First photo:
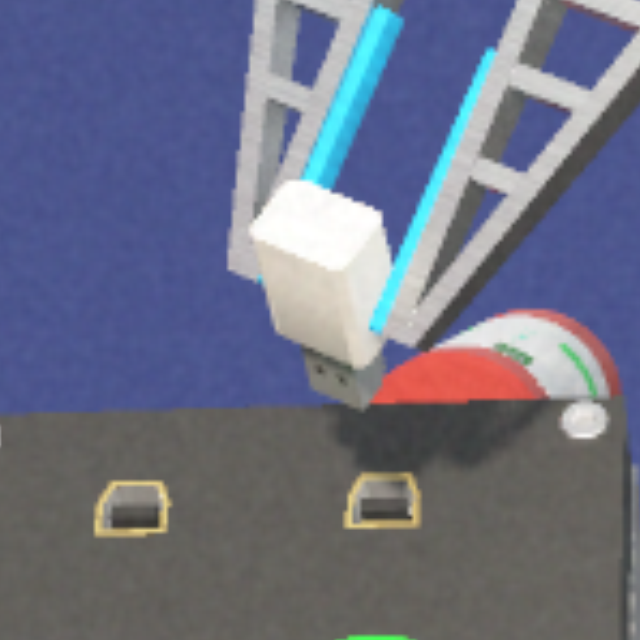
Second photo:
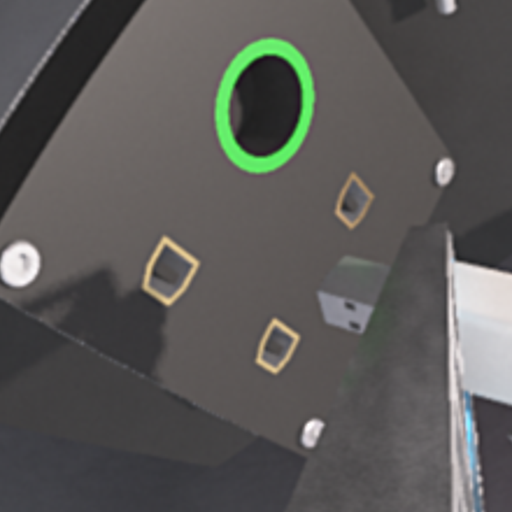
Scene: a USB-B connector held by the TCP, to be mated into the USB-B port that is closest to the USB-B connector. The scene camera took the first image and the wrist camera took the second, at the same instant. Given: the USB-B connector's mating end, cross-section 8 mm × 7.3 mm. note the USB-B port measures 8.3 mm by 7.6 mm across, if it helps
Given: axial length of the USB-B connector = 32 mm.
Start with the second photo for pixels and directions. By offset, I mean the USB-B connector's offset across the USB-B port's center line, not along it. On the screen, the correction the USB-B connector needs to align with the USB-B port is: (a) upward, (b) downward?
(b) downward
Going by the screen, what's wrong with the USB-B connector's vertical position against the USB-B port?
It's high
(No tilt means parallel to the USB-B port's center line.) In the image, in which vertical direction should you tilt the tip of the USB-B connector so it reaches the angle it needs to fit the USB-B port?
Up
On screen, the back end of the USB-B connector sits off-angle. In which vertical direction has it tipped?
Up
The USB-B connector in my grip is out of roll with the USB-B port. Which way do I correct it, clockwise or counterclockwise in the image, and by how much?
Counterclockwise, by 29°.
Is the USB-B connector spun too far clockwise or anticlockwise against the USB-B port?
clockwise
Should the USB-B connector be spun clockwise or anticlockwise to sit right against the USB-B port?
anticlockwise
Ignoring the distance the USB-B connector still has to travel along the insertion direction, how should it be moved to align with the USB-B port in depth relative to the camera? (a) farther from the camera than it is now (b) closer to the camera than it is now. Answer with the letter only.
b
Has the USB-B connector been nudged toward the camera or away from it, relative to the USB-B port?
Away from it
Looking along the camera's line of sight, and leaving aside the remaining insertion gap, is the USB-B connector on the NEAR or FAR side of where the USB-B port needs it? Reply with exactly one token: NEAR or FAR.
FAR
